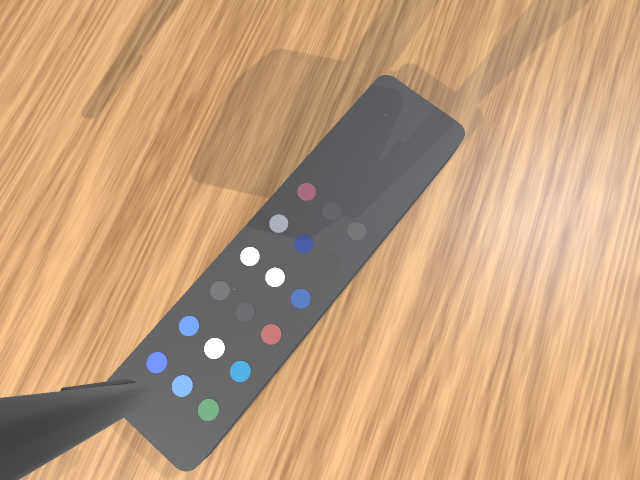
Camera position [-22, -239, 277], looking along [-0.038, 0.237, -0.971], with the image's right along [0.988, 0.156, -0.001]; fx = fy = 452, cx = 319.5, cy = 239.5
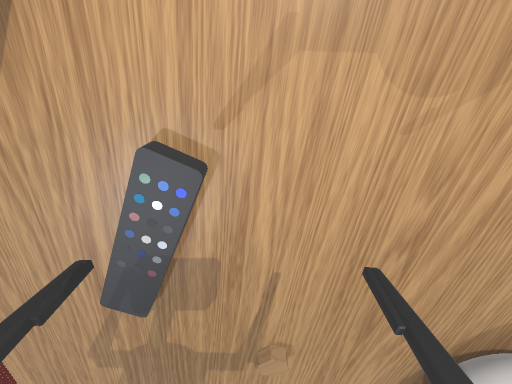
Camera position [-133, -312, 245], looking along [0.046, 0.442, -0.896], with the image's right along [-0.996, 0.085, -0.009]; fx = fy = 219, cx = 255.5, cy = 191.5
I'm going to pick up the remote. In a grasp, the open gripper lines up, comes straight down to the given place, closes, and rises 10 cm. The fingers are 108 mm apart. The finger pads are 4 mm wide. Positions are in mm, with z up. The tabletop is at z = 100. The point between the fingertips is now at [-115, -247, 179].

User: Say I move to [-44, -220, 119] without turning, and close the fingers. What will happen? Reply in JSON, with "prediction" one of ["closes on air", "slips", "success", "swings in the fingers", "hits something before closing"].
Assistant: {"prediction": "closes on air"}

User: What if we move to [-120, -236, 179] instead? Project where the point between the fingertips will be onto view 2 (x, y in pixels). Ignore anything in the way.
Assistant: [243, 285]

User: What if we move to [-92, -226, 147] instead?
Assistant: [201, 254]

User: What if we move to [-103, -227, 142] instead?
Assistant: [220, 245]

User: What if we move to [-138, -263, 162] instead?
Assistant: [279, 207]

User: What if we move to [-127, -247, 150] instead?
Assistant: [257, 222]

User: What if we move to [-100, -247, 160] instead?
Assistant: [200, 238]

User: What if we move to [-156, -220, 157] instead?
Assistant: [315, 269]
